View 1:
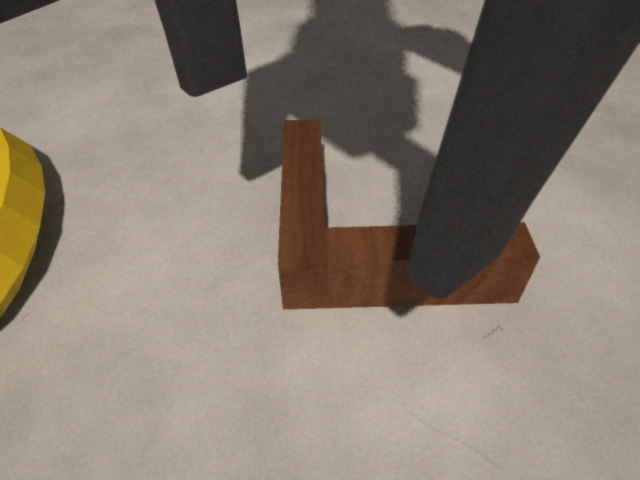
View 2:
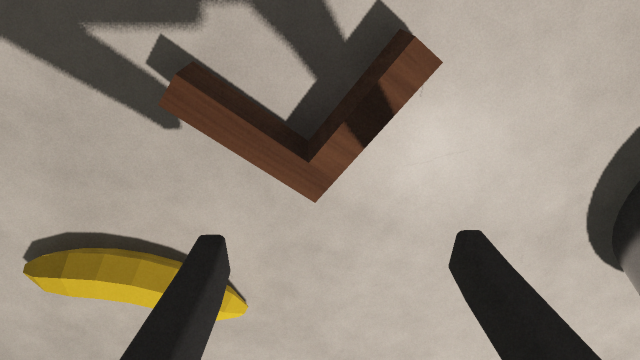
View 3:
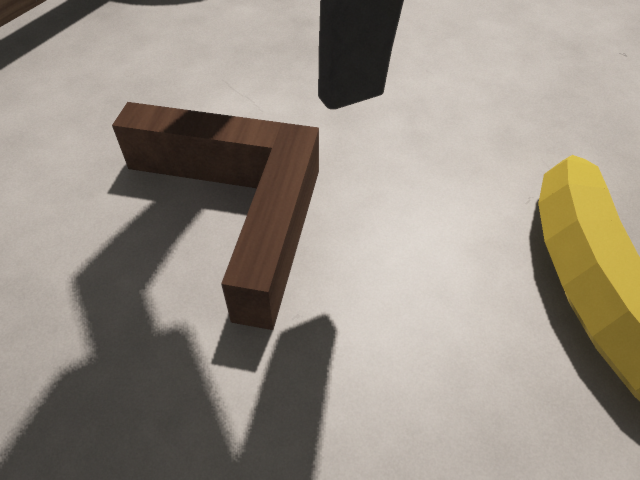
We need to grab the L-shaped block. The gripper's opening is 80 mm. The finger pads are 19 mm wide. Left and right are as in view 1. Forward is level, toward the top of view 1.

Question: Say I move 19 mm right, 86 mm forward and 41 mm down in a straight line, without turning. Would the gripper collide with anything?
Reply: No
